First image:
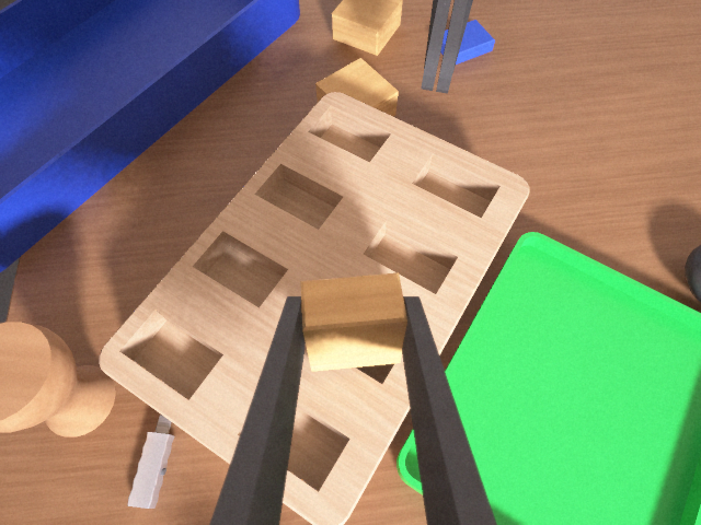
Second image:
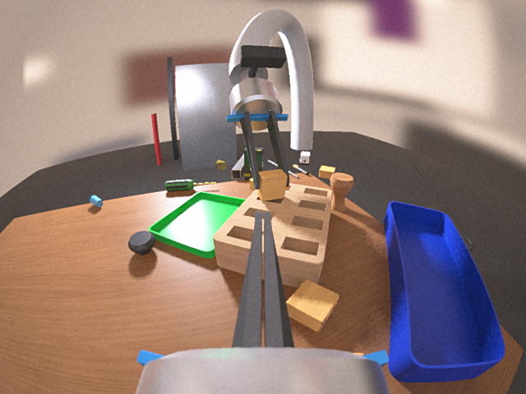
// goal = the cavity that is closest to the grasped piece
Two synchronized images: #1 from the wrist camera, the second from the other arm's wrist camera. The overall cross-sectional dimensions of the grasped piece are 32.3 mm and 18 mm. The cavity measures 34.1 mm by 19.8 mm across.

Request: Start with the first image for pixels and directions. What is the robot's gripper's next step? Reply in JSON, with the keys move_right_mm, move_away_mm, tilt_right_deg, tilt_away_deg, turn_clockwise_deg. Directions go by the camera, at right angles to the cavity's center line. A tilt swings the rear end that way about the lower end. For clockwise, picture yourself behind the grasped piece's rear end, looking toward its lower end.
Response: {"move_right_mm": 1.2, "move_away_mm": 3.2, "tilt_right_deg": 1, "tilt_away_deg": -8, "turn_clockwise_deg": 38}
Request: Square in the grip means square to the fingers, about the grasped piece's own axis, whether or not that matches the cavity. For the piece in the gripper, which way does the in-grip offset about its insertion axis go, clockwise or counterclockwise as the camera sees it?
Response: counterclockwise
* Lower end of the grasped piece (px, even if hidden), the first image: (353, 345)
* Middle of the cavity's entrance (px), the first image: (357, 338)
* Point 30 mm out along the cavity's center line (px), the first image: (357, 310)
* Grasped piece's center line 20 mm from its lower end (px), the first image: (353, 321)
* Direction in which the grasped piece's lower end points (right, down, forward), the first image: [0.01, 0.56, 0.83]
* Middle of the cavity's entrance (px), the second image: (270, 198)
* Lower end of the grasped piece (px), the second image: (270, 196)
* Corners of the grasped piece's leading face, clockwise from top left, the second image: (258, 194), (279, 191), (283, 198), (261, 201)
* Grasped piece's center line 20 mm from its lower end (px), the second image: (271, 183)
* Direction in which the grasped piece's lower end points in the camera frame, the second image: [-0.05, 0.82, 0.56]
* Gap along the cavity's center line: 1 mm
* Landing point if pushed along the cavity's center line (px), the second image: (270, 197)
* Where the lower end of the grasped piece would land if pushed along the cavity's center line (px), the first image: (353, 346)
